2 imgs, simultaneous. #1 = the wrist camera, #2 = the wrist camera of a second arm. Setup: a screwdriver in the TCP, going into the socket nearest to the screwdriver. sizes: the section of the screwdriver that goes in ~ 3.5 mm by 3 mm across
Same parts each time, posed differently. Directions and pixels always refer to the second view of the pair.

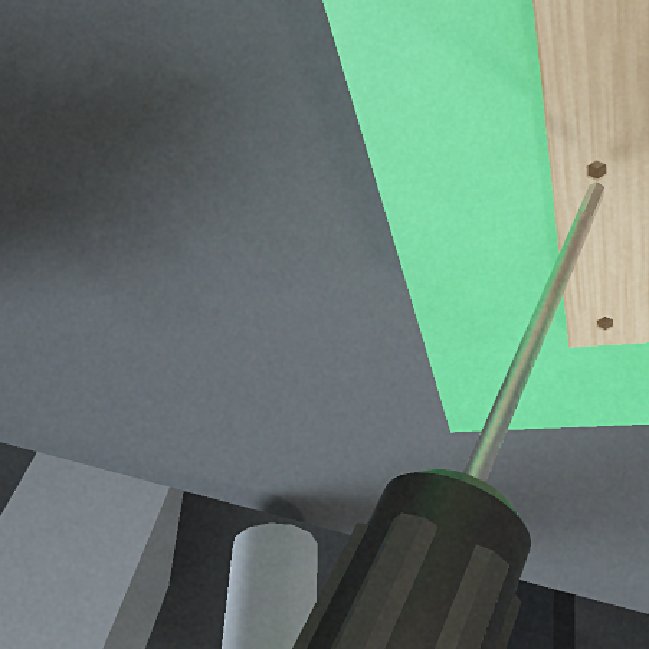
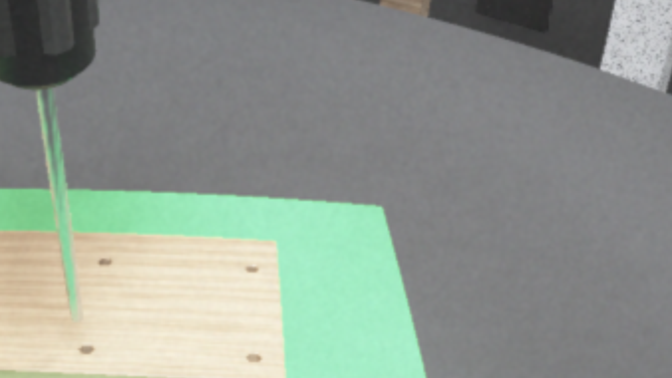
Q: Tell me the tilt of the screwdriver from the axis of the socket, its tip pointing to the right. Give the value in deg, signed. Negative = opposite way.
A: 3
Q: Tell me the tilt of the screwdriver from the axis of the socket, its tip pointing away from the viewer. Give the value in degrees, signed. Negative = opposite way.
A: 15
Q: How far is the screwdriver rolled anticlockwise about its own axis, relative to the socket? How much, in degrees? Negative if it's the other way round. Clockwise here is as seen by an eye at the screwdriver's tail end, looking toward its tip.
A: -4
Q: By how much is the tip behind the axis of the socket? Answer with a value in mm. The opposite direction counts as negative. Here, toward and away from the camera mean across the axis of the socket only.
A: 0.2
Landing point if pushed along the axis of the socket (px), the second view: (78, 348)
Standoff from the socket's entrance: 9.5 mm

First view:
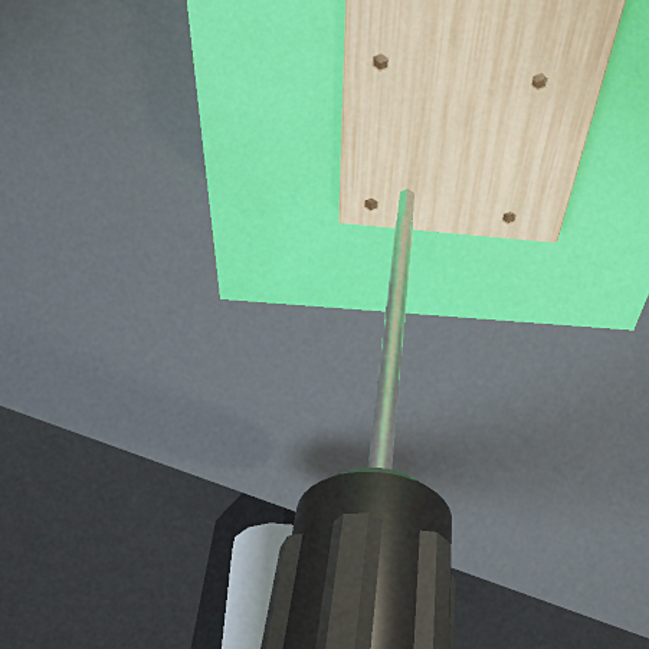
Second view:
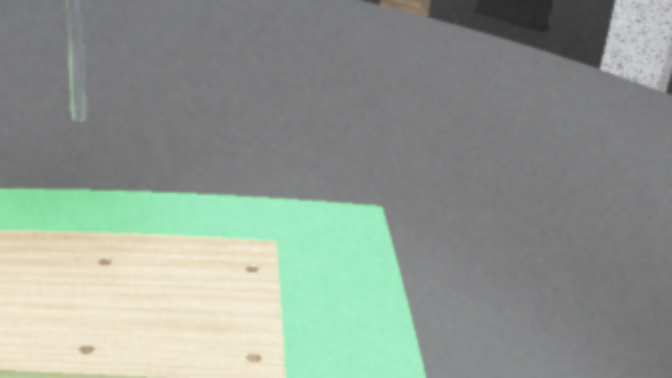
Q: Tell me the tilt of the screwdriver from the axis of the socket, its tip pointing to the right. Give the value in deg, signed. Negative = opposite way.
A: 0
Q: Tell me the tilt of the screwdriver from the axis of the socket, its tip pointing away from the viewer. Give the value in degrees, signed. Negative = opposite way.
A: 3
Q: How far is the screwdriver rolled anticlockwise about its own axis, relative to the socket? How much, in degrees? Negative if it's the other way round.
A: 4
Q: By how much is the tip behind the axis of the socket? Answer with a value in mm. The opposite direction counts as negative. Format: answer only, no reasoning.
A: 6.6
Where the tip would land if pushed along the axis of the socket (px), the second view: (87, 333)
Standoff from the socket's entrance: 60.8 mm

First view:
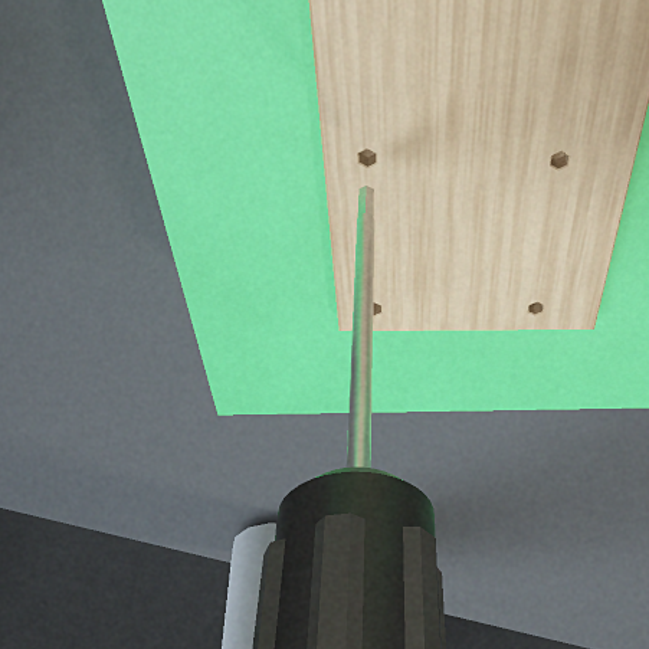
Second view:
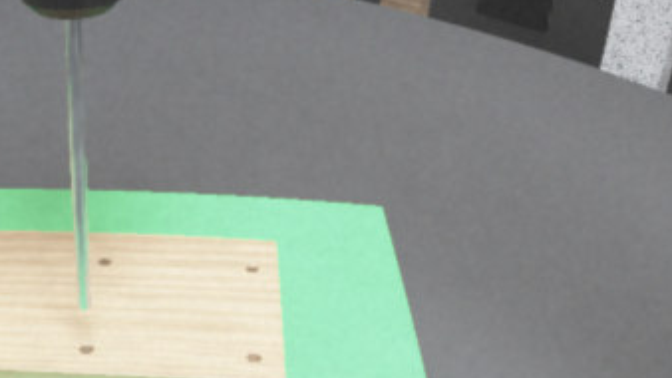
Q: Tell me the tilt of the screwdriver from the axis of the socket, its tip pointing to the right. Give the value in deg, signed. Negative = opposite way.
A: 0
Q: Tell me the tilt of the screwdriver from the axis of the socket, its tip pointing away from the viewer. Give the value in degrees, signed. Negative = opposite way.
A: 0
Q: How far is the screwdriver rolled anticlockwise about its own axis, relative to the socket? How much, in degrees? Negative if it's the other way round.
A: 0
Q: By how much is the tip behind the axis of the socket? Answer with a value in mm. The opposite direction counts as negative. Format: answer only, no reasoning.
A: 0.0
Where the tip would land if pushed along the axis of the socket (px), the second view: (86, 348)
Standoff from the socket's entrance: 12.9 mm

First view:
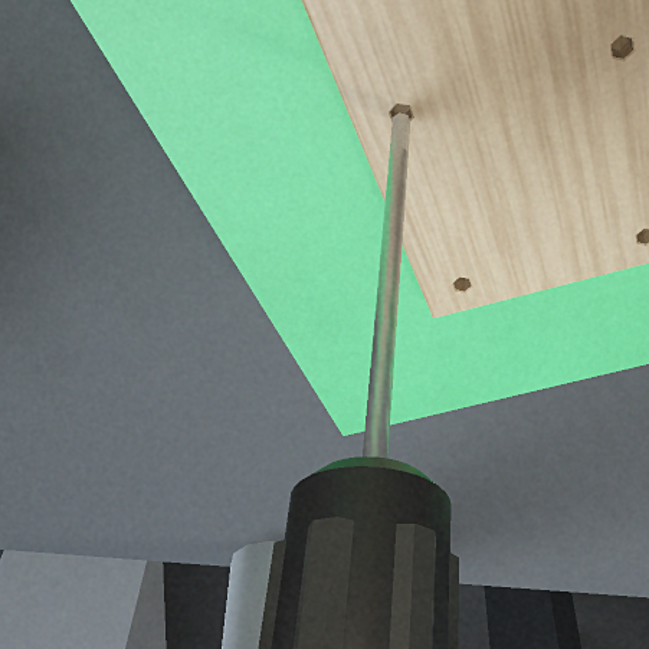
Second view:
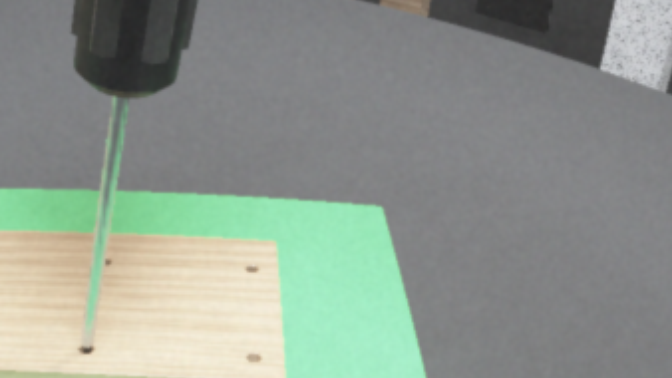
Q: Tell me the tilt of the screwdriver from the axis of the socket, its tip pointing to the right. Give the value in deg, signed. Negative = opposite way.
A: -7
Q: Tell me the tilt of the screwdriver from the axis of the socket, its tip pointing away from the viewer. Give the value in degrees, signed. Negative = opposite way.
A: 8
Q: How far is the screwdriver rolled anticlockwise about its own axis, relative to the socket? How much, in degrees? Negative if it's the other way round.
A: -4
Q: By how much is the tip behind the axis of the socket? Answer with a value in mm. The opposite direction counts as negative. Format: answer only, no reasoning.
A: 0.0
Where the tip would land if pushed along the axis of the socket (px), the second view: (87, 348)
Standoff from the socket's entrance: 1.6 mm

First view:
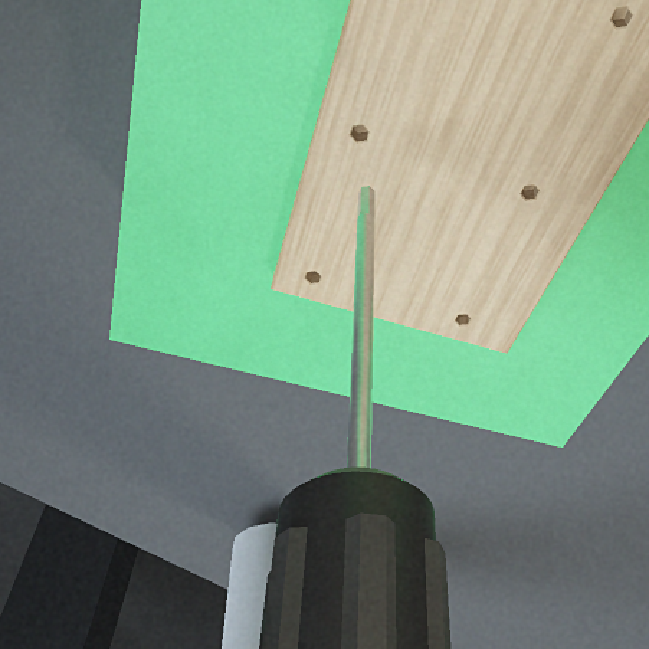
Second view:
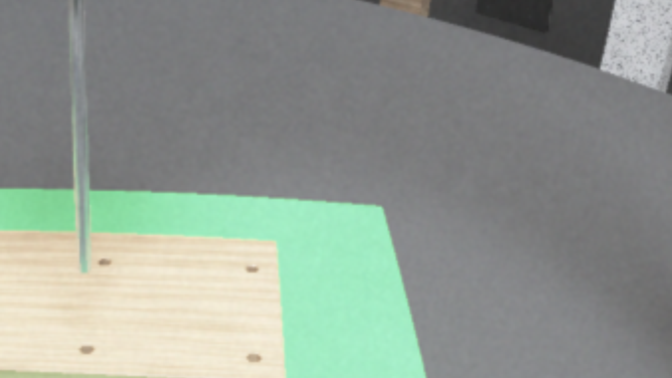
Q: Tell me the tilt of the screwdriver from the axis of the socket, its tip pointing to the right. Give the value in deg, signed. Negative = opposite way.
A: 0
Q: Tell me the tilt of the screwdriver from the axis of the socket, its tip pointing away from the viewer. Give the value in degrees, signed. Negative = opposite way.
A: -2
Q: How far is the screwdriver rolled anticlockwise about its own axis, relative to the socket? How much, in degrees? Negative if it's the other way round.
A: -2
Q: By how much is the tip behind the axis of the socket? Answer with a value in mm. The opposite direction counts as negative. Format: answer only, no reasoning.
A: 2.7
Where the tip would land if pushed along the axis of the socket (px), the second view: (88, 342)
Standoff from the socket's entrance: 22.0 mm
